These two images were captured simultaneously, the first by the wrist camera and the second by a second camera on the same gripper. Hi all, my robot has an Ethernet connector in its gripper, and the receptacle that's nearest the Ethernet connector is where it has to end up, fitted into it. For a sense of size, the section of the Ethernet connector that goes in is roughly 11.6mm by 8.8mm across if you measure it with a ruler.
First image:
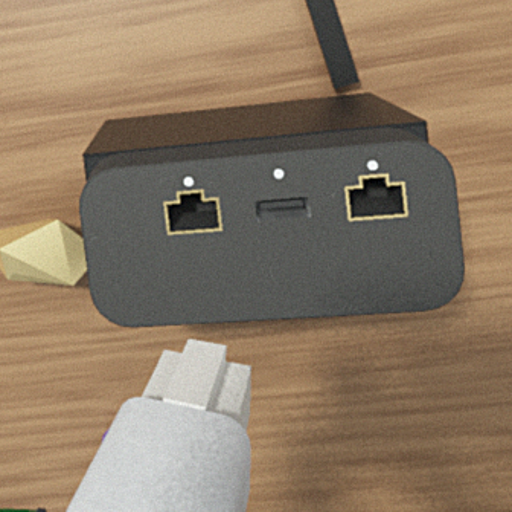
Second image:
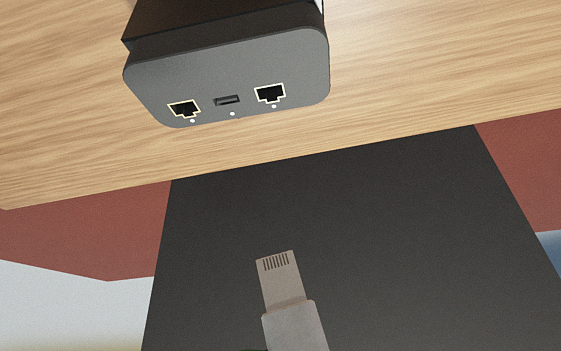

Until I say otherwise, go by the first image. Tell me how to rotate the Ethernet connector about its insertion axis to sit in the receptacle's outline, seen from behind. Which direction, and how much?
Counterclockwise, 8 degrees

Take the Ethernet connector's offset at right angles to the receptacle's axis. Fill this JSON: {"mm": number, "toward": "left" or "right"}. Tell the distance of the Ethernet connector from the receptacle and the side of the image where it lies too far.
{"mm": 1.2, "toward": "right"}

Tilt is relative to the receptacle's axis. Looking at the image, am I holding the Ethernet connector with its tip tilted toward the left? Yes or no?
No

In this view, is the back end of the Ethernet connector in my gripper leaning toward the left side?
Yes

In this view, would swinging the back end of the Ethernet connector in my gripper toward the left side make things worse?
Yes
